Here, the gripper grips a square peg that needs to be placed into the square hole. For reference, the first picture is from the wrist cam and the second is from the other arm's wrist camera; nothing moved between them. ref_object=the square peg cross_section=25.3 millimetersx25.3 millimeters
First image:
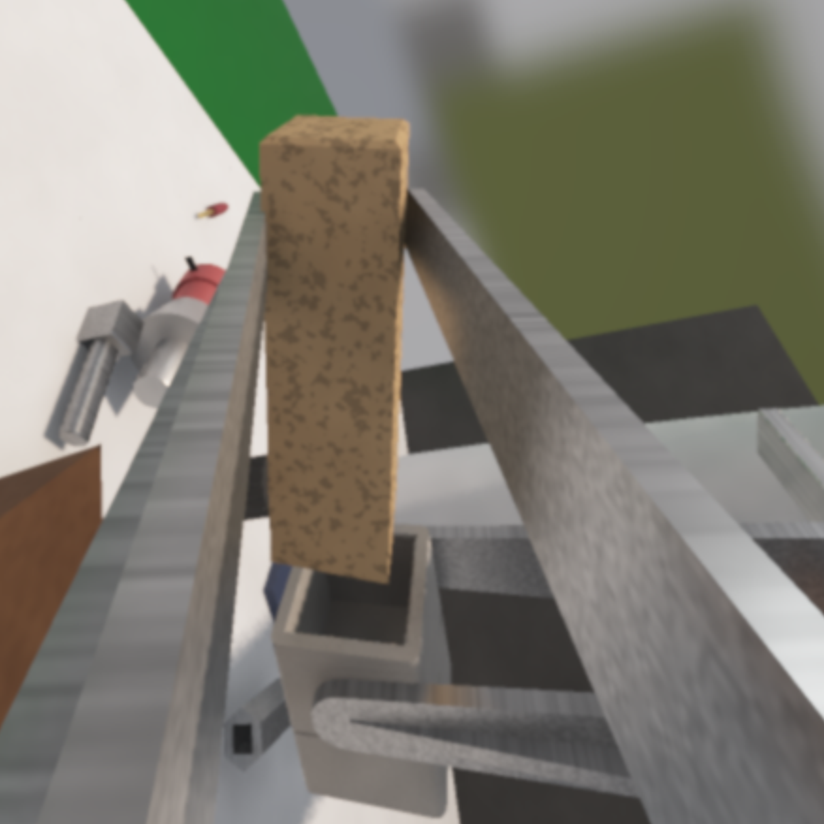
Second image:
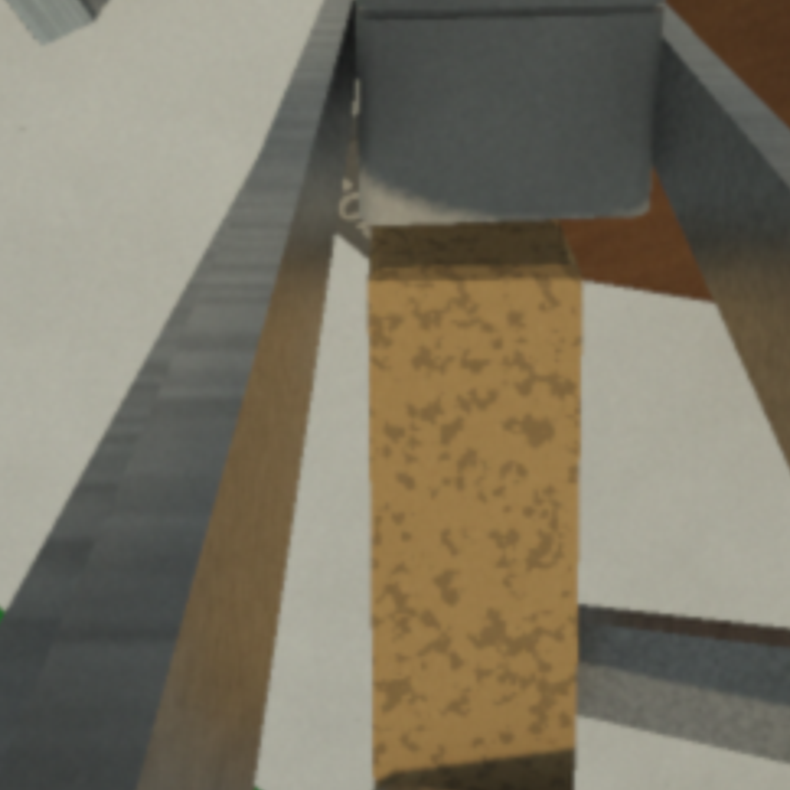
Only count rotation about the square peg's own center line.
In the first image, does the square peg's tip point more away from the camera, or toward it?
Away
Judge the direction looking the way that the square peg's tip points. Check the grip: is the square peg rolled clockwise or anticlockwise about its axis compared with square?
Clockwise
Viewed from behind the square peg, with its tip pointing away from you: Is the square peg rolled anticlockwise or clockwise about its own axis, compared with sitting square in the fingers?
Clockwise
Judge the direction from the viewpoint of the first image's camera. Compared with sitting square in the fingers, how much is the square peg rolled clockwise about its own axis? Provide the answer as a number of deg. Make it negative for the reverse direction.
14
